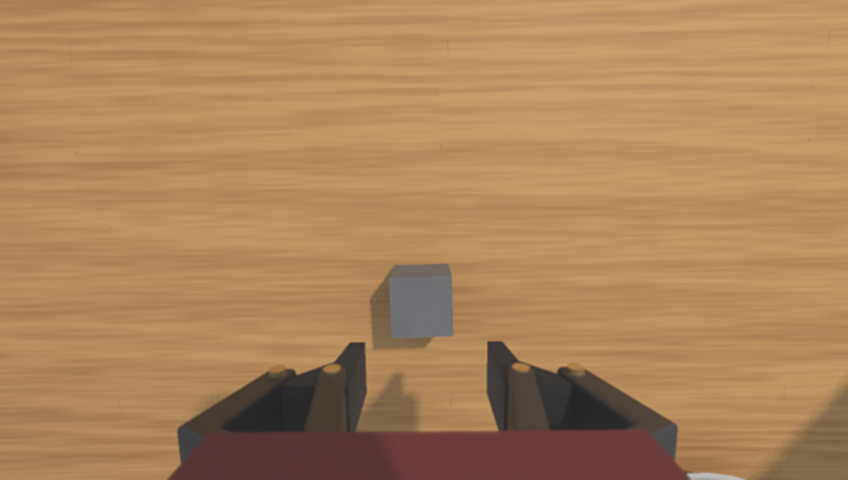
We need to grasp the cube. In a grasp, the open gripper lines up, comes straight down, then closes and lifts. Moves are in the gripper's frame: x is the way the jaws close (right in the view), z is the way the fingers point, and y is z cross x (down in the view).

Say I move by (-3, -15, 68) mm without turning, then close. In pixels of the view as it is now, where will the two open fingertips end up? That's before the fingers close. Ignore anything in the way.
(380, 278) and (460, 277)

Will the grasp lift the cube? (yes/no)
yes

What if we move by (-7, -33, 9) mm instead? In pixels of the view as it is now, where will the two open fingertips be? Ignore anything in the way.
(348, 269) and (464, 268)

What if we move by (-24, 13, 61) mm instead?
(338, 335) and (419, 334)

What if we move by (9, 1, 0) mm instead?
(391, 370) and (512, 369)

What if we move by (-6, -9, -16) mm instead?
(336, 366) and (476, 365)

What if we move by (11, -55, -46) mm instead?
(374, 222) and (581, 220)

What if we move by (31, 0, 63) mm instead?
(444, 309) and (525, 308)

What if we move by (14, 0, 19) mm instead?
(408, 344) and (513, 344)

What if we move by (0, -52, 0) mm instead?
(361, 220) and (489, 219)
